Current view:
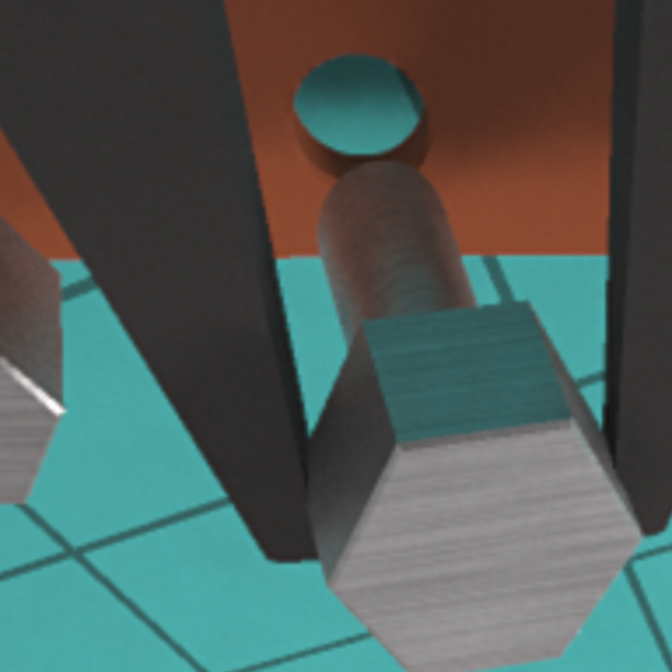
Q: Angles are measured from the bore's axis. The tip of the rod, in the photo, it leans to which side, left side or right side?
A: left
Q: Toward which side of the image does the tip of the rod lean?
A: Left
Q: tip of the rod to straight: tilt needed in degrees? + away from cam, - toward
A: -13.3°
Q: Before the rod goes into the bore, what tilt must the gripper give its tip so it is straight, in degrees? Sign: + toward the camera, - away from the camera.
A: +13.3°
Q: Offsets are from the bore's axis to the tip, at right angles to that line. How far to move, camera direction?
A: 2.9 mm toward the camera.
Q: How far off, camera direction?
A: 2.9 mm too far from the camera.
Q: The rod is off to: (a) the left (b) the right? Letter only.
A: b
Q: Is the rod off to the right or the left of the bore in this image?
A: The right
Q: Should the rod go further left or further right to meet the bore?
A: left
